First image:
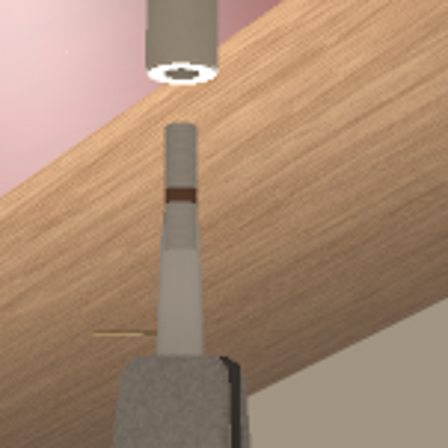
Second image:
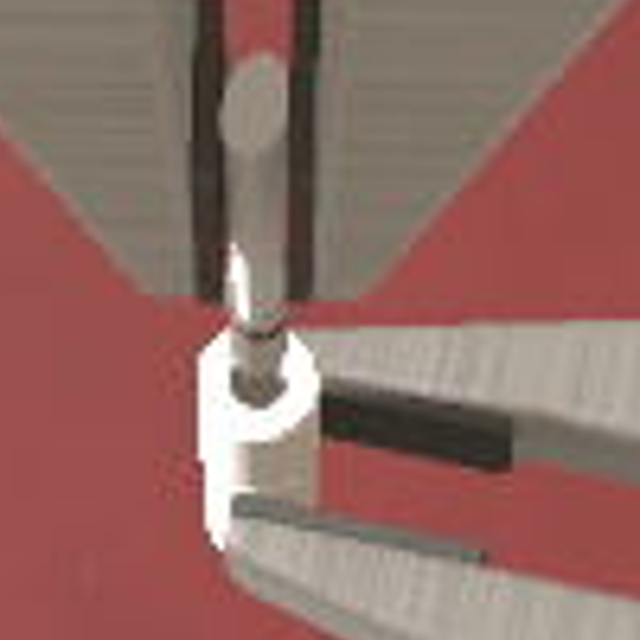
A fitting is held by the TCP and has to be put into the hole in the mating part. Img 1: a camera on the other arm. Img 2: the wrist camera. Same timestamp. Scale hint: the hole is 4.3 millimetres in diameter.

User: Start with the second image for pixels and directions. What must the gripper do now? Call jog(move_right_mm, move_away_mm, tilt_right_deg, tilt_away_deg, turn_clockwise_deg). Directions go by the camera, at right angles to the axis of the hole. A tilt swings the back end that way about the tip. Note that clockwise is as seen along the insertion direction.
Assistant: jog(0.0, 0.0, 0, 0, 0)
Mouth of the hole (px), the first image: (181, 74)
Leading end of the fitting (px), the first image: (181, 126)
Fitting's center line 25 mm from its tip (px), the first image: (179, 340)
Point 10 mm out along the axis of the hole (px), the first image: (181, 153)
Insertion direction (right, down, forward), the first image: [0.00, -0.91, 0.42]
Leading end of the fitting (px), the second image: (258, 350)
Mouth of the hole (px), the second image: (259, 380)
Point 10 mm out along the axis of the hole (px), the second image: (258, 335)
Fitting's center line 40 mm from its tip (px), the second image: (256, 124)
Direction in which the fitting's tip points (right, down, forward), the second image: [0.01, 0.38, 0.93]
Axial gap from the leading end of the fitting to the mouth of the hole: 7 mm
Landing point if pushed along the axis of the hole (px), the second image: (259, 380)
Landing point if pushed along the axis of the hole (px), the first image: (181, 74)

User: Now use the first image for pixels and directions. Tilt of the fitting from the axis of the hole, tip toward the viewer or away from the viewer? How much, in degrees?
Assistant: 0°
